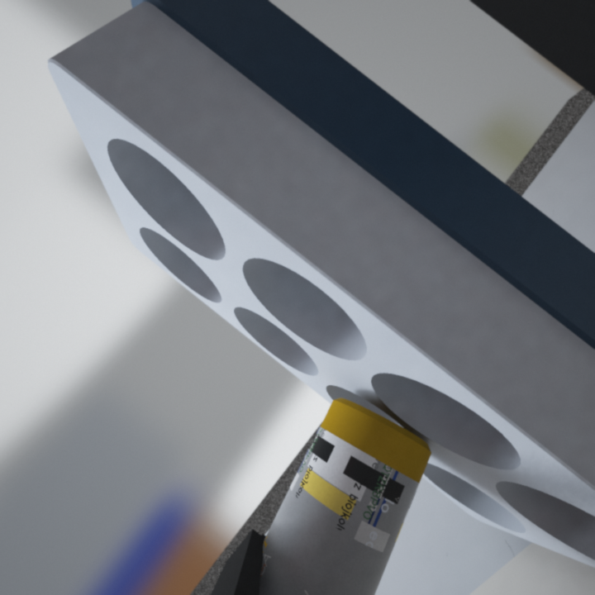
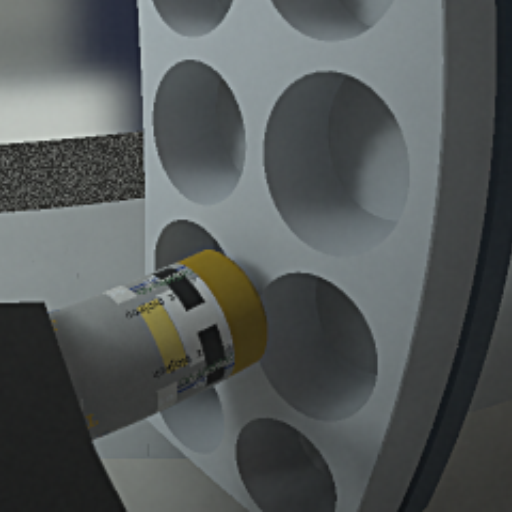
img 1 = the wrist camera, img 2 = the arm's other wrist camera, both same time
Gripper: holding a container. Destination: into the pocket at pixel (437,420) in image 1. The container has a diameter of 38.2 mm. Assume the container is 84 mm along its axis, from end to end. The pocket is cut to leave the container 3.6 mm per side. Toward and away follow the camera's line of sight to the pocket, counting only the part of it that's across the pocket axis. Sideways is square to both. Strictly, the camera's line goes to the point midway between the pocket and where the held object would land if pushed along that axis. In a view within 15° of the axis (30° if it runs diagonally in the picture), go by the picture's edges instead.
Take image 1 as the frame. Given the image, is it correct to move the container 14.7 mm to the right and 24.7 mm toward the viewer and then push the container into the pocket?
No. Swing the container's rear end 6 deg to the left and 9 deg toward the viewer, pivoting on its leading end. Then make that move, and slide it straight in.
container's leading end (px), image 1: [382, 420]
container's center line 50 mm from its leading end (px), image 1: [319, 560]
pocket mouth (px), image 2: [309, 349]
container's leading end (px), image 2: [232, 305]
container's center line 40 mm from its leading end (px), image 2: [108, 361]
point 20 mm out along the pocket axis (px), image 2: [255, 381]
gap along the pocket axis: 3.4 mm
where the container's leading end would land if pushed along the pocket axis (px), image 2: [241, 301]
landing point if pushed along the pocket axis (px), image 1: [386, 412]
